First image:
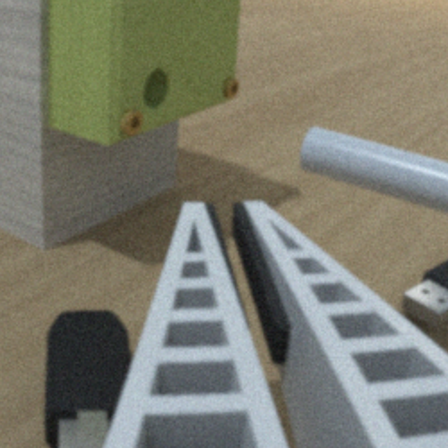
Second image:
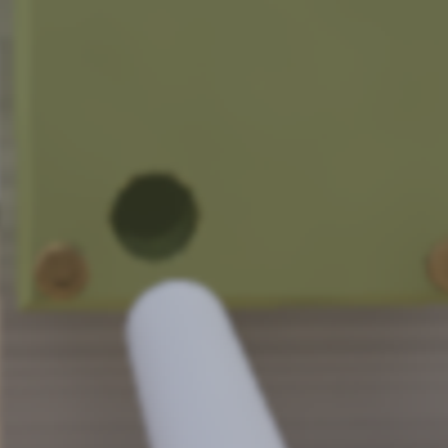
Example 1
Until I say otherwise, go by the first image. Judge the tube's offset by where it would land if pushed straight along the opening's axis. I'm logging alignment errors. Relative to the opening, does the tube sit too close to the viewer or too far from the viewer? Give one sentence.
It sits too far from the viewer.

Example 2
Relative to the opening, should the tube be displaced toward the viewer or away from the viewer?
Toward the viewer

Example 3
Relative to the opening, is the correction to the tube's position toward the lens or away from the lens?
Toward the lens

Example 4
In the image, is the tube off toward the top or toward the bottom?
Bottom
